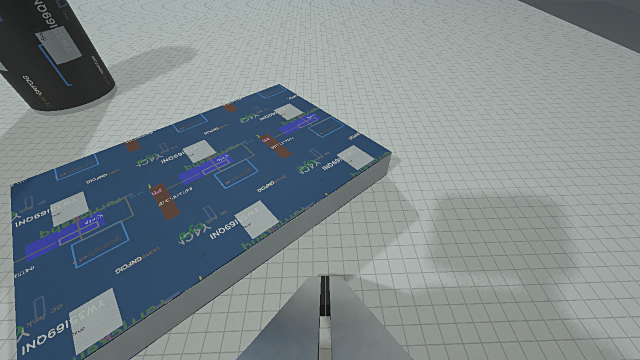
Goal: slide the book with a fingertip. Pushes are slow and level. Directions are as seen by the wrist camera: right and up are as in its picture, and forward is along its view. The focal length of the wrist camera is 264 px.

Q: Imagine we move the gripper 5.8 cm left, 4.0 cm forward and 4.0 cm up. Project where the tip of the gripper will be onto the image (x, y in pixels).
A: (233, 194)

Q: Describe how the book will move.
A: It slides along with almost no turn.
